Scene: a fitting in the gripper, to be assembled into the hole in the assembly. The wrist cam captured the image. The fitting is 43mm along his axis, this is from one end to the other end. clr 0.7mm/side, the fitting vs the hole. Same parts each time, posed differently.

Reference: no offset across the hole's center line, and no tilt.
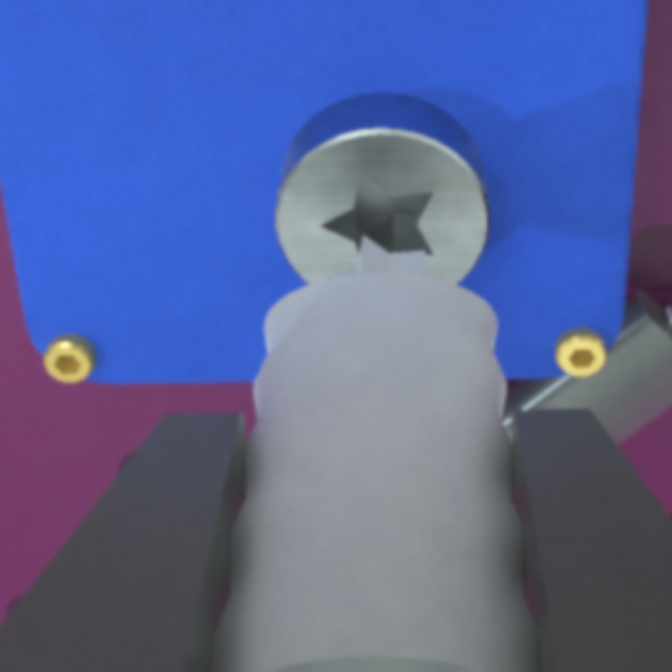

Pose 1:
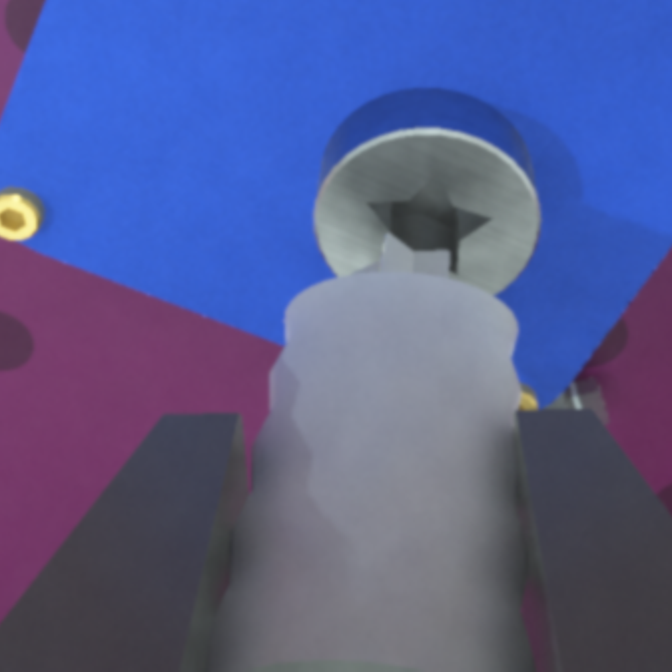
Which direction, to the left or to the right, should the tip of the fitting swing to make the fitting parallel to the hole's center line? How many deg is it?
Left, 3.2°
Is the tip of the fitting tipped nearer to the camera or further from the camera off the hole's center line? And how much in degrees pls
Further, 1.5°
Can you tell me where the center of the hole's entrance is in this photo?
x=426, y=227
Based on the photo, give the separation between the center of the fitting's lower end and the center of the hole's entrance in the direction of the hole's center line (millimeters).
4.0 mm

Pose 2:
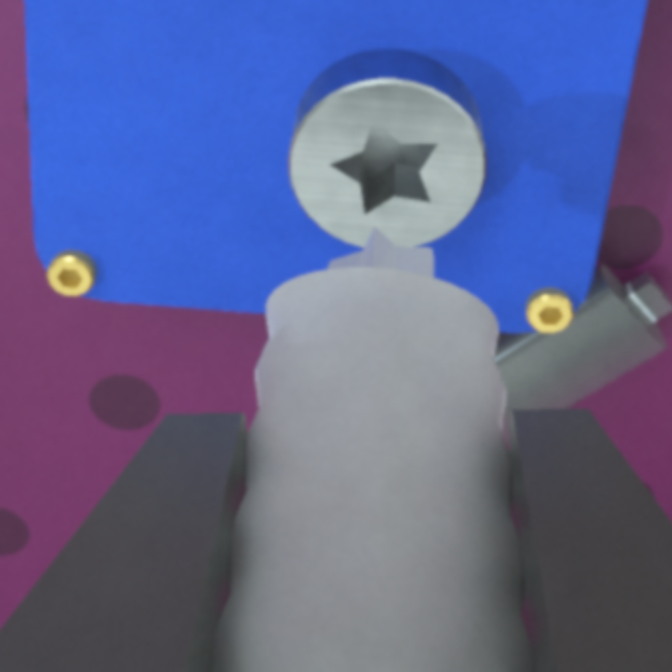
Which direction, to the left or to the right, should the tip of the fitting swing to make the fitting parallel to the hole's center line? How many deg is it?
Left, 0.3°
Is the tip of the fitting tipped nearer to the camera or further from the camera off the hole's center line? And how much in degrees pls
Nearer, 3.4°
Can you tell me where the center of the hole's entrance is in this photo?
x=387, y=169
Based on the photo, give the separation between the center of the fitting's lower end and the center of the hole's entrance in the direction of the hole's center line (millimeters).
18.8 mm
